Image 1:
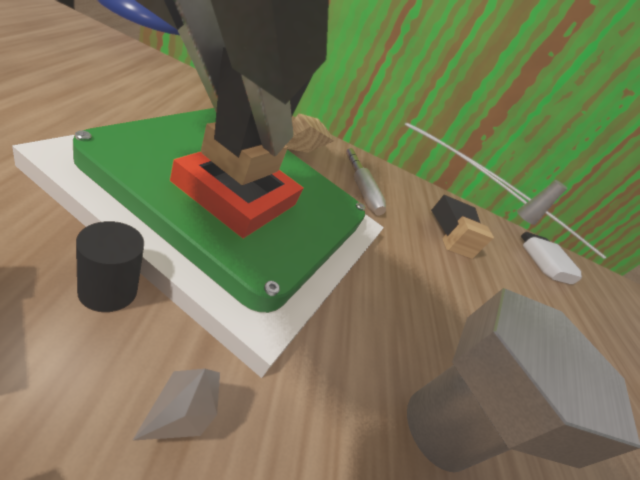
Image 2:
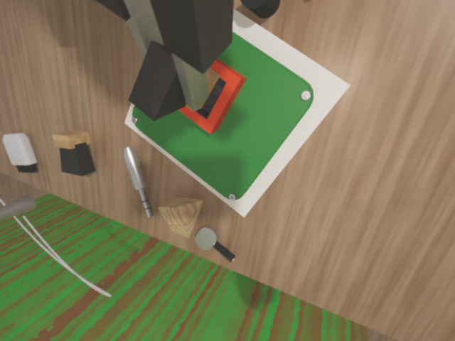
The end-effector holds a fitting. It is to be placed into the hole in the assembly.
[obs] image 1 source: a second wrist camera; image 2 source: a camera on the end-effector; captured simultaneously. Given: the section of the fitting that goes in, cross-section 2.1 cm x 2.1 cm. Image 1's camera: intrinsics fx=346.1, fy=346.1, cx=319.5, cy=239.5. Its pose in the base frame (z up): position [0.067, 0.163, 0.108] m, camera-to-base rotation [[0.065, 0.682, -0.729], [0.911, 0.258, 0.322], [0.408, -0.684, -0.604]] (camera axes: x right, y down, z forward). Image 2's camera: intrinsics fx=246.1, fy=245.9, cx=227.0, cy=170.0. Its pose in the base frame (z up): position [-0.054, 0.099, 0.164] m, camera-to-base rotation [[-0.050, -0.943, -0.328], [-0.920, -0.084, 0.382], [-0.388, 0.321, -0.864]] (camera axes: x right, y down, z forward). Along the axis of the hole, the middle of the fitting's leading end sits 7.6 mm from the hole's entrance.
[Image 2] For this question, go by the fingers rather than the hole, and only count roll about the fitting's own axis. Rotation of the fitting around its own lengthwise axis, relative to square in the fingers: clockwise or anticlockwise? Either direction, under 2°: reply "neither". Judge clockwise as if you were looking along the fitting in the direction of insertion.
Clockwise
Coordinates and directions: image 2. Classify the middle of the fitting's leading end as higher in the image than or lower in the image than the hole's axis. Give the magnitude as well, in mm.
4.8 mm higher
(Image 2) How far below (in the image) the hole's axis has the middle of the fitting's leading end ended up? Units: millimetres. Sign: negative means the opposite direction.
-4.8
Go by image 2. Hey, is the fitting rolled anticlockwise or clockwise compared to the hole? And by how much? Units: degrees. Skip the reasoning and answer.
3.1° clockwise
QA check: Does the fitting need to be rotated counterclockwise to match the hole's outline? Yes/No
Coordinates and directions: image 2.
Yes
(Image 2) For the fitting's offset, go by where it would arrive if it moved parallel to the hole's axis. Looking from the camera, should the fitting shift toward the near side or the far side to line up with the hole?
Far side
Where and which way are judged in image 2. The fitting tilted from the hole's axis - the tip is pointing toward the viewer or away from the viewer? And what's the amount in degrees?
1.0° away
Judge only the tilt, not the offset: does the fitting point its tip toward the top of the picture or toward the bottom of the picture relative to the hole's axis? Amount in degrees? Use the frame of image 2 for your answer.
0.8° up
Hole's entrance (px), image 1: (244, 175)
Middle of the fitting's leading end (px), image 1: (240, 163)
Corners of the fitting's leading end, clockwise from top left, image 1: (202, 153), (239, 144), (276, 172), (242, 185)
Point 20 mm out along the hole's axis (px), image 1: (259, 131)
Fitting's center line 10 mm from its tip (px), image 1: (247, 140)
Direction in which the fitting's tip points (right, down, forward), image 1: [-0.39, 0.70, 0.60]
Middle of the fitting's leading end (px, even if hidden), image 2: (196, 81)
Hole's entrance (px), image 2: (199, 89)
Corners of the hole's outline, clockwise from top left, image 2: (192, 59), (224, 82), (206, 118), (176, 96)
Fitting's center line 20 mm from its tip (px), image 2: (177, 82)
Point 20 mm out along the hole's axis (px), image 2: (180, 91)
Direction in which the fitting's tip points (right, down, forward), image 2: [0.37, -0.34, 0.87]
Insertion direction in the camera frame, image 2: [0.39, -0.32, 0.86]
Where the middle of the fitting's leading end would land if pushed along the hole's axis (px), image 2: (203, 81)
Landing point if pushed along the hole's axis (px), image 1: (235, 179)
